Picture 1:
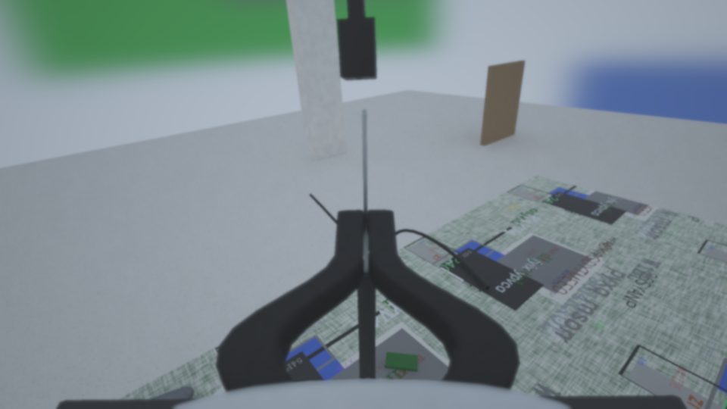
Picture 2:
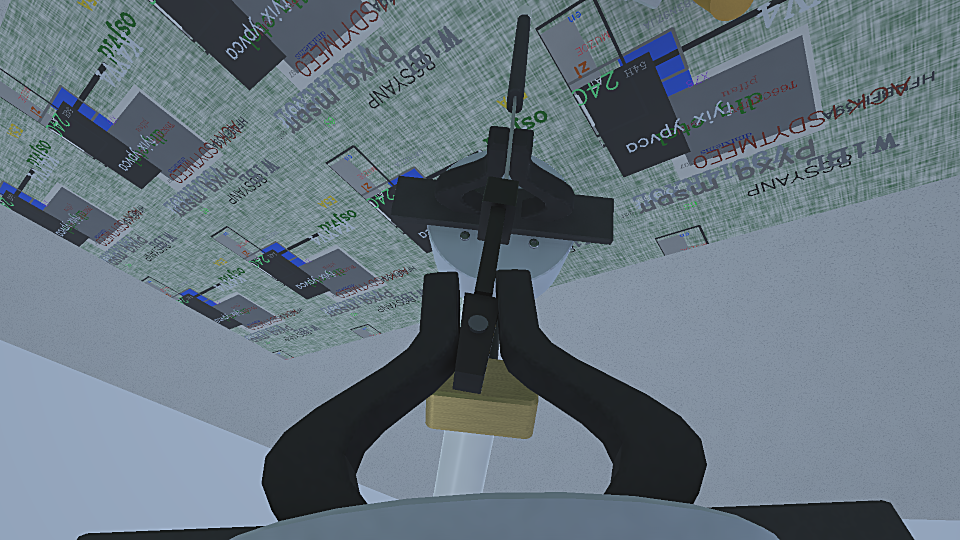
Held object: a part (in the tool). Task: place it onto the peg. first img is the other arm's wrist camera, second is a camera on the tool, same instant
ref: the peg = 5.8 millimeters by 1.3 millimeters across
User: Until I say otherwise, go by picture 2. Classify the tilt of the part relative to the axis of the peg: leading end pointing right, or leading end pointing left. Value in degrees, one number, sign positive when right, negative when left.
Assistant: 2

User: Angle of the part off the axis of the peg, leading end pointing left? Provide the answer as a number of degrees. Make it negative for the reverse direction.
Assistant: -2

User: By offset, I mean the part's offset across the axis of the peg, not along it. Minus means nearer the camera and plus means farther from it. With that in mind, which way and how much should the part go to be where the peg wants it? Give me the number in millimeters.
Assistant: +4.1 mm

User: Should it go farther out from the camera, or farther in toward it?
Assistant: Farther out from the camera, 4.1 mm.

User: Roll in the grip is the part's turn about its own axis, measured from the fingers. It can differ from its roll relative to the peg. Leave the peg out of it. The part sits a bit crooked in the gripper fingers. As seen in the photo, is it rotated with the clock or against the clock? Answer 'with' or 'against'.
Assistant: with

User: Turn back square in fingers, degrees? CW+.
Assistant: -8°

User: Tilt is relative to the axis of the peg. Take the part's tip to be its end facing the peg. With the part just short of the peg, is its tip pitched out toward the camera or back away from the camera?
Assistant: Back away from the camera

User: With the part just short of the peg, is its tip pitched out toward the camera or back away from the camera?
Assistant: Back away from the camera

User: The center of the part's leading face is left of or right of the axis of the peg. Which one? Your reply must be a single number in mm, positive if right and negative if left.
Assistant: -1.2

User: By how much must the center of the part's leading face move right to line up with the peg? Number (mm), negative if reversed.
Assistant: 1.2
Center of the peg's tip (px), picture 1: (364, 111)
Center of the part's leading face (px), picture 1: (359, 78)
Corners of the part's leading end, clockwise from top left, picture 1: (339, 77), (376, 76), (377, 79), (345, 80)
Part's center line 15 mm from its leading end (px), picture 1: (357, 18)
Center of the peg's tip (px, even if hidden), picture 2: (505, 190)
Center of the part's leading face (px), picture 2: (500, 197)
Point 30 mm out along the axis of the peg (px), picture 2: (497, 260)
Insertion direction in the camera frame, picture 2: [0.11, -0.77, 0.62]
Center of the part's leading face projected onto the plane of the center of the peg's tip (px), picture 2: (502, 180)
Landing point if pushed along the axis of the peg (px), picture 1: (360, 108)

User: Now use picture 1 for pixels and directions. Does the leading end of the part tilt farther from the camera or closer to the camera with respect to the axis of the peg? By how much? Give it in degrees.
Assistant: Closer, 9 degrees

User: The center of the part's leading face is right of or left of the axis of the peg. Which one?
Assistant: Left

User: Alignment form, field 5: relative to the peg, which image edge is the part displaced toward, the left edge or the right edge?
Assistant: Left edge
